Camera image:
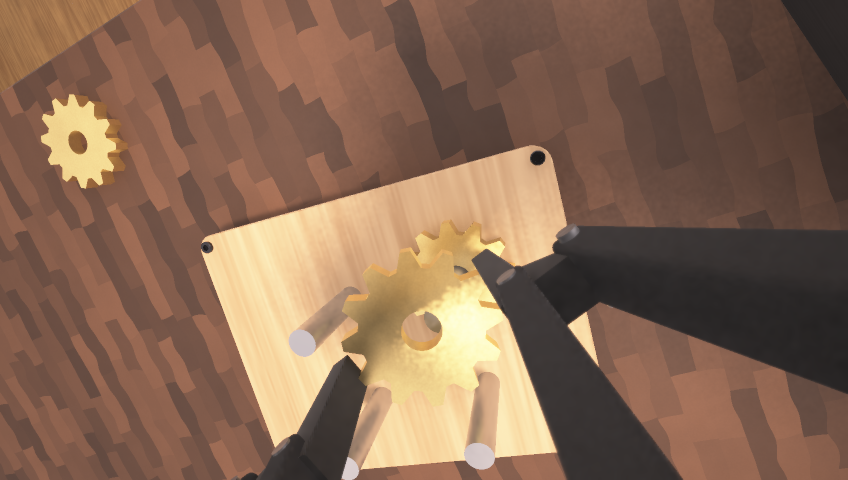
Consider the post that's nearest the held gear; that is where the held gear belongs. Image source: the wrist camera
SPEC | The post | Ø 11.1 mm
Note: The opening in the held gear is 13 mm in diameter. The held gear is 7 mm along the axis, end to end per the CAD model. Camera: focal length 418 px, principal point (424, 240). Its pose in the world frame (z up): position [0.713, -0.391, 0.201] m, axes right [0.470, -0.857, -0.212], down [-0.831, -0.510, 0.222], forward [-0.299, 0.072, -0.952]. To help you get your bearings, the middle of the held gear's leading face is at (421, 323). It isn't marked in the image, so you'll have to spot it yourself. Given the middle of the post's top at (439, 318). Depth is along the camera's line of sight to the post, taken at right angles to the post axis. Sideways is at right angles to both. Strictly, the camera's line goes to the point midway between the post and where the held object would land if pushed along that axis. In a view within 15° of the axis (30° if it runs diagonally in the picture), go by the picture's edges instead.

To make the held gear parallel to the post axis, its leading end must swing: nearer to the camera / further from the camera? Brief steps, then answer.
Leading end at (421, 323)
10 mm back along its center line: (421, 334)
If it were straight, that would be at (414, 336)
The difference has a component of 4.8 px nearer to the camera
At about 2.93 px/mm, that's 4.8 / 2.93 = 1.6 mm
Its back end leans asin(1.6 / 10) = 9° that way, so its leading end points further from the camera
So: Nearer

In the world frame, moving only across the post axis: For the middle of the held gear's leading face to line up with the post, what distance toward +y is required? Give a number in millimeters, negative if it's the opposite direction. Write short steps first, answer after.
Move to the right ≈ 4.6 mm, along [0.09, -1.00, 0.00]
Move further from the camera ≈ -1.6 mm, along [-1.00, -0.09, 0.00]
y: 4.6 × -1.0 + -1.6 × -0.09 = -4.5 mm
So: -4.5

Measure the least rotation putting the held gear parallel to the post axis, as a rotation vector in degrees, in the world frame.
[-8, -10, 0]

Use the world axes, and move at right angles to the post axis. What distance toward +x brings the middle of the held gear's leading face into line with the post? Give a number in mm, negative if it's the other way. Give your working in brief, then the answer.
Move to the right ≈ 4.6 mm, along [0.09, -1.00, 0.00]
Move further from the camera ≈ -1.6 mm, along [-1.00, -0.09, 0.00]
x: 4.6 × 0.09 + -1.6 × -1.0 = 2.0 mm
So: +2.0

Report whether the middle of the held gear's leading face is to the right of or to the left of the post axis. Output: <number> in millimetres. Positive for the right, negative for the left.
-4.6

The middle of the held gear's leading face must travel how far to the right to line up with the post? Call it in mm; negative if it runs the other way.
+4.6

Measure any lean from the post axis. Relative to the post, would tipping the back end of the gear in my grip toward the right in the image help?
No

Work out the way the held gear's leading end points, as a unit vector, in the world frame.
[-0.18, 0.14, -0.97]
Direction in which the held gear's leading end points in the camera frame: [0.00, -0.14, 0.99]
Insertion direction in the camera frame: [0.21, -0.22, 0.95]
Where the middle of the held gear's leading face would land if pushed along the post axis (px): (425, 316)
